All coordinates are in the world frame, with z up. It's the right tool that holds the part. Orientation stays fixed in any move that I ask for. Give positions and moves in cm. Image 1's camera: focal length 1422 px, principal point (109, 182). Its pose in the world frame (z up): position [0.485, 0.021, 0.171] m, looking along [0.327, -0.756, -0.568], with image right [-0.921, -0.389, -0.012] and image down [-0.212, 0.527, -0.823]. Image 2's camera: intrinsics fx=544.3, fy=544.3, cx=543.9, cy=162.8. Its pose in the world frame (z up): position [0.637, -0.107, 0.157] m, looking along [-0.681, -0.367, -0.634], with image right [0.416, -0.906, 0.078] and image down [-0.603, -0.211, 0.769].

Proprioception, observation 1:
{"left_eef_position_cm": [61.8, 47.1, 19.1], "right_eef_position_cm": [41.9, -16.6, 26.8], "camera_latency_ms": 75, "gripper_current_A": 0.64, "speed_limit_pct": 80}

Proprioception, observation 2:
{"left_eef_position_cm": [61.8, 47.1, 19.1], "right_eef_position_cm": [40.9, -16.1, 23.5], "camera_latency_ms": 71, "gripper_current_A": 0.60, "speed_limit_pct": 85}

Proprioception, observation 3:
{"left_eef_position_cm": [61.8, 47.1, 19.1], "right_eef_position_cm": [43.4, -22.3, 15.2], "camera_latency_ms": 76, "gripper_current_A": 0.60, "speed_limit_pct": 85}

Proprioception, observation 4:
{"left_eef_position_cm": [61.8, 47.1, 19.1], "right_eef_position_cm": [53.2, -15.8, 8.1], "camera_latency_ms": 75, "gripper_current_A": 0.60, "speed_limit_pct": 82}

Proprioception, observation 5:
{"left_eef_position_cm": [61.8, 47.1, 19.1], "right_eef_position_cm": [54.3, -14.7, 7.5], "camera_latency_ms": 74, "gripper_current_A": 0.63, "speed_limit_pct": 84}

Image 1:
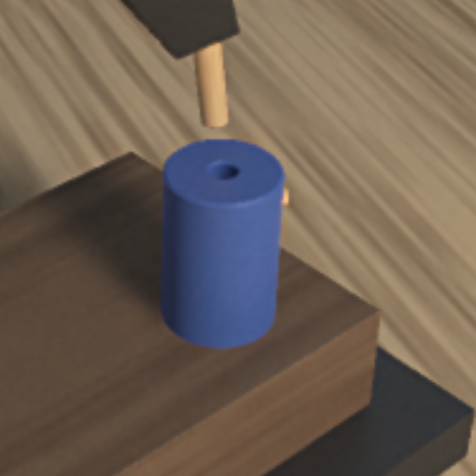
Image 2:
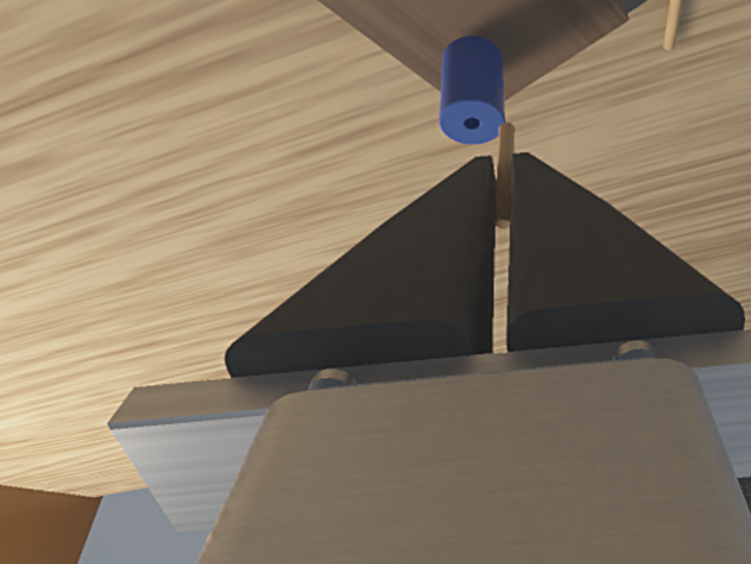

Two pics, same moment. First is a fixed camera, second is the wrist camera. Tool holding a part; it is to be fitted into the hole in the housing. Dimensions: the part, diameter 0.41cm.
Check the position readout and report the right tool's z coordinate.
7.5 cm
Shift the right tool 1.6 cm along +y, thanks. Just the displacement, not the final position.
[0.0, 1.6, 0.0]
